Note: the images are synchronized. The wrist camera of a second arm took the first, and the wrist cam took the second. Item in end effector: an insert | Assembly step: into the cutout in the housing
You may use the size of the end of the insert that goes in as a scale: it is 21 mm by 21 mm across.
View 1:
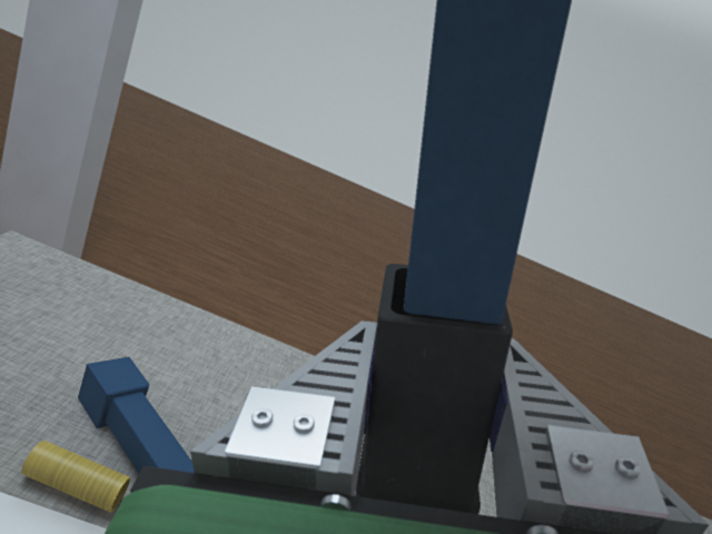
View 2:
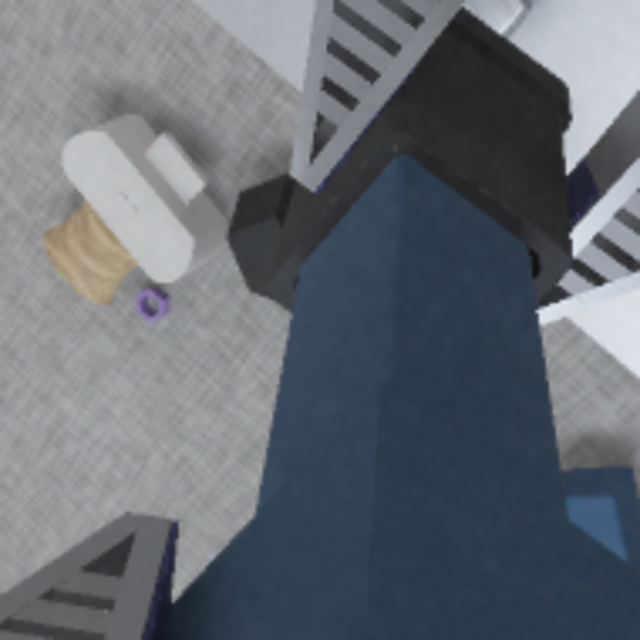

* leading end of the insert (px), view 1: (452, 295)
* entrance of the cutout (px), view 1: (443, 293)
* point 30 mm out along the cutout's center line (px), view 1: (462, 168)
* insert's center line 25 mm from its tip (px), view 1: (468, 193)
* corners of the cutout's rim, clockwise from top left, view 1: (395, 267), (489, 277), (500, 326), (389, 313)
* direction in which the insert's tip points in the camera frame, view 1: [-0.05, 0.87, 0.48]
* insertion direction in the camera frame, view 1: [-0.06, 0.90, 0.43]
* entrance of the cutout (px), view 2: (415, 276)
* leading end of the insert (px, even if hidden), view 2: (412, 260)
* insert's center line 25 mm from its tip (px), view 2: (410, 345)
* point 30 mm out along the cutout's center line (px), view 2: (401, 391)
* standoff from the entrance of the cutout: 0.8 mm
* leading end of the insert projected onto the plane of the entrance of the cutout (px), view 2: (412, 258)
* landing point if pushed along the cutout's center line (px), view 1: (451, 298)
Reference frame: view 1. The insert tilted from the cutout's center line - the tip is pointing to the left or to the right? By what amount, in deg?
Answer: 0 deg
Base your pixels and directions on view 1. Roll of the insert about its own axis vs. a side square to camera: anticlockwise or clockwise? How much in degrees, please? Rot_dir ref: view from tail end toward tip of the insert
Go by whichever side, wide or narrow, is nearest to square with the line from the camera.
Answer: 5 deg anticlockwise
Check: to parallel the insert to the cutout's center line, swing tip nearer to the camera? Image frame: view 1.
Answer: yes
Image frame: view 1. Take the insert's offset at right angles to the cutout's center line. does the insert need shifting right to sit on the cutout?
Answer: no
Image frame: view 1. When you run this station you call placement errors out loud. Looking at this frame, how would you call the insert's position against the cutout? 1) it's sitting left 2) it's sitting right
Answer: 2
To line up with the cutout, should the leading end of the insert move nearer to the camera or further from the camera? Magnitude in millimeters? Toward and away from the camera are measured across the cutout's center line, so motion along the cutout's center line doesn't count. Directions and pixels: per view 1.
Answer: 1.6 mm further
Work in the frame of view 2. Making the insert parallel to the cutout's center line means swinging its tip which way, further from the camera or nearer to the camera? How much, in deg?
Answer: 3 deg nearer
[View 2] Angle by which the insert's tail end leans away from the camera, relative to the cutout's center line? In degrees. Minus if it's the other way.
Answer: -3
